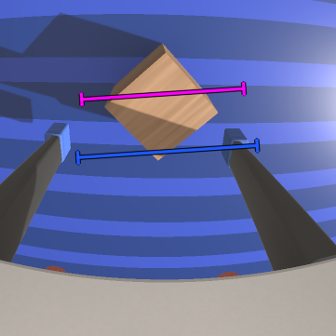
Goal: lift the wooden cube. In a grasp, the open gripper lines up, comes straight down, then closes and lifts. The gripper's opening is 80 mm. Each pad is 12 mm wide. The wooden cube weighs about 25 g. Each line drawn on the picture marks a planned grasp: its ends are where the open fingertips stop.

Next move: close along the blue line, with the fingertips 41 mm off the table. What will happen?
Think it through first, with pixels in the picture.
Open fingertips: [78, 157] and [257, 145]
Way in: clear.
Between the pads: nothing. They close 6 mm short of it.
Answer: The fingers miss it, and close on air.
